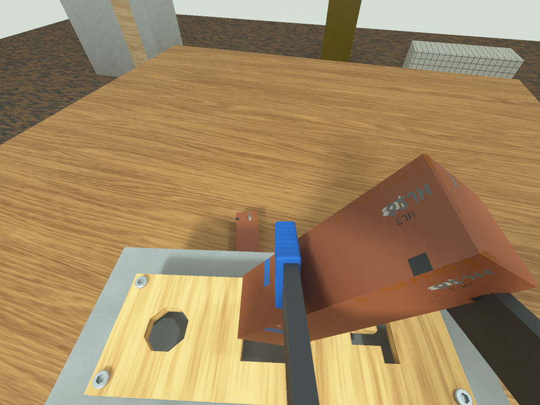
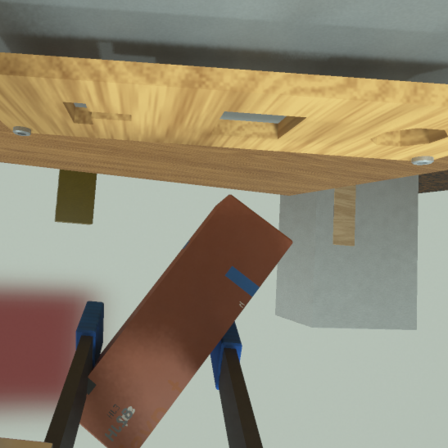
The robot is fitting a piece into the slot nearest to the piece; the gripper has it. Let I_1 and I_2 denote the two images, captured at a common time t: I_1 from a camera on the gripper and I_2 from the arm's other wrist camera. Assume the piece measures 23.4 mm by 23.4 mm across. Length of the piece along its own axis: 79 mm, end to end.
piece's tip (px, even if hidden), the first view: (265, 310)
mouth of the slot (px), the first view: (268, 333)
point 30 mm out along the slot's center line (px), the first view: (267, 312)
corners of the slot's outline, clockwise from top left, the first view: (246, 306), (292, 308), (293, 363), (240, 361)
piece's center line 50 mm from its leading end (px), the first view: (363, 267)
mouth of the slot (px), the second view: (253, 126)
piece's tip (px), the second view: (251, 220)
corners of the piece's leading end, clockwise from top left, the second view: (218, 205), (231, 194), (291, 240), (268, 243)
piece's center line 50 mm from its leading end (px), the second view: (157, 344)
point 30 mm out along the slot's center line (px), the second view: (249, 216)
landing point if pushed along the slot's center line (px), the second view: (256, 127)
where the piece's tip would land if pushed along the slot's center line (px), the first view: (266, 332)
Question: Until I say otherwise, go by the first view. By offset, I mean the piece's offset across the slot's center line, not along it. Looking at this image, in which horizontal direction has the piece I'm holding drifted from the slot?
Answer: To the left.
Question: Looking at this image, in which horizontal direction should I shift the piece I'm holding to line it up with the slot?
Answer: To the right.
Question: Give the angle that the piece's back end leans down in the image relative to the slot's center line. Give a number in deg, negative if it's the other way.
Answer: 3
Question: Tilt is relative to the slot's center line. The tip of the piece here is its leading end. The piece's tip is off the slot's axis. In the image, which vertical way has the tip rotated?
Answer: Up
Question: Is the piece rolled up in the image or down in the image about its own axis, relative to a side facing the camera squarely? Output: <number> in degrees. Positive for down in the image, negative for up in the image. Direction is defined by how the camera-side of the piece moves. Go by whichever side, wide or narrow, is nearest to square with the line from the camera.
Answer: -28
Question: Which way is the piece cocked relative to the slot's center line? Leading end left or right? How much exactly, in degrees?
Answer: left, 34 degrees
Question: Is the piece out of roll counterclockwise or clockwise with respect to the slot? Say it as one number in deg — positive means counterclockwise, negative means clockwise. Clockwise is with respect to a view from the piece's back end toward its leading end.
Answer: 2
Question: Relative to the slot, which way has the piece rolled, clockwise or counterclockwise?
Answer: counterclockwise
